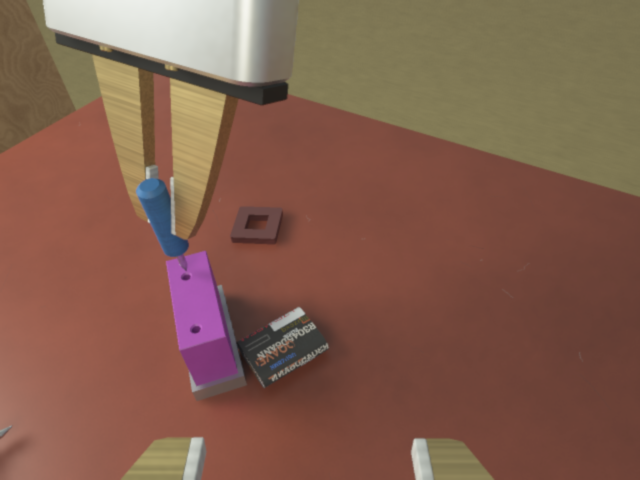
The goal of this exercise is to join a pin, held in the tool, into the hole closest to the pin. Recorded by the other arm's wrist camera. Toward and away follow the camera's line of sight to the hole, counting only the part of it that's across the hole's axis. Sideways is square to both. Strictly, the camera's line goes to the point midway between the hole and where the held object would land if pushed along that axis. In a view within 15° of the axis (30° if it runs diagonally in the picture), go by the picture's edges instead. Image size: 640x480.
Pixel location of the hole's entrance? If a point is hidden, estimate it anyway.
(186, 276)
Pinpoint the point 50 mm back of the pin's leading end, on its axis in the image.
(155, 199)
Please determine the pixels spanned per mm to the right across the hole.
2.1
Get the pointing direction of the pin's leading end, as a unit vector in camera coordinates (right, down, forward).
[0.06, 0.65, 0.76]
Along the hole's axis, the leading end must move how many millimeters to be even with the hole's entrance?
1.3 mm
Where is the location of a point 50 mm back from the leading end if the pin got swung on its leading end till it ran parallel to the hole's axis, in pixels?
(157, 193)
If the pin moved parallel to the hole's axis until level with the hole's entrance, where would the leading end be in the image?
(187, 272)
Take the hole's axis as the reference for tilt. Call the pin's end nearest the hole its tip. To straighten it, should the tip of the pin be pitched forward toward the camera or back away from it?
The tip should be pitched forward toward the camera.
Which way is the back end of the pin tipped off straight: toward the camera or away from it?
The back end is tipped toward the camera.
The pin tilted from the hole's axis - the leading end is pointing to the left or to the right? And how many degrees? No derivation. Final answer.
right, 1.9°
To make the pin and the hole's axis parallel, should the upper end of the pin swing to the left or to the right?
right
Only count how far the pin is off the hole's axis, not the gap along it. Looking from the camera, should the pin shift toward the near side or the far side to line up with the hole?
Near side
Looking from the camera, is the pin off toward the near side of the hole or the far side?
Far side
